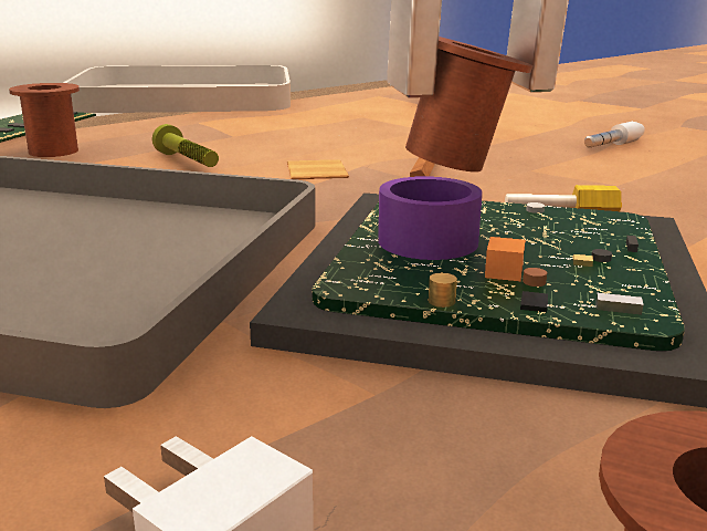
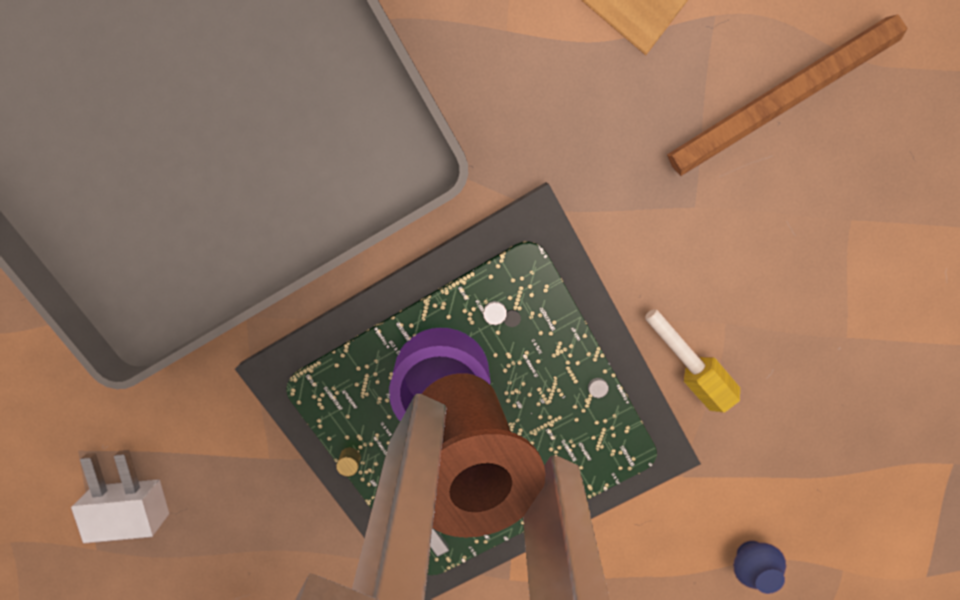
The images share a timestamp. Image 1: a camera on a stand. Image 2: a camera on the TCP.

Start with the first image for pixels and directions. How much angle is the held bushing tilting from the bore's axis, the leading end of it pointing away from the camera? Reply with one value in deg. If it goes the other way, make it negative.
-2
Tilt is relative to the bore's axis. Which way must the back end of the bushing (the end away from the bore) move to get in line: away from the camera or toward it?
Toward it
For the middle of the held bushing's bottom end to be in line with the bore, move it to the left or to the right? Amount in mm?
left, 3.5 mm
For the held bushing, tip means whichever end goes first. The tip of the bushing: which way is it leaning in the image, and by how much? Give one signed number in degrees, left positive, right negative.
14°
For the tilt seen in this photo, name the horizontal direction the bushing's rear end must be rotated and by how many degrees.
Left, 14°
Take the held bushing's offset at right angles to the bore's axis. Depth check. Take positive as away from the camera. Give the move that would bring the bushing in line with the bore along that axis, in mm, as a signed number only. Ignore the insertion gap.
-3.8
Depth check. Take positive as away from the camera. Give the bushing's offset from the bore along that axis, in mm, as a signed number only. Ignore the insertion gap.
+3.8
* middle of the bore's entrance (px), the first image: (430, 189)
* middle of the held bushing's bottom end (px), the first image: (443, 157)
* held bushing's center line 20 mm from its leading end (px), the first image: (464, 93)
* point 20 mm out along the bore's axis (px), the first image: (433, 124)
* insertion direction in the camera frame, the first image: [-0.01, 0.93, 0.37]
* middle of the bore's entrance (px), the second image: (440, 393)
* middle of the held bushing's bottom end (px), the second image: (457, 408)
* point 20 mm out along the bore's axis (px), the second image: (438, 425)
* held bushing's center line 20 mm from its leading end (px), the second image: (470, 453)
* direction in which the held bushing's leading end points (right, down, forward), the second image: [-0.20, -0.44, 0.87]
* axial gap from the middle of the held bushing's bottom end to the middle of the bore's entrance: 9.2 mm
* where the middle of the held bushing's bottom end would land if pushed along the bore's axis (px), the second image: (457, 394)
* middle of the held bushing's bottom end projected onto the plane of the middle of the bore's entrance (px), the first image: (442, 186)
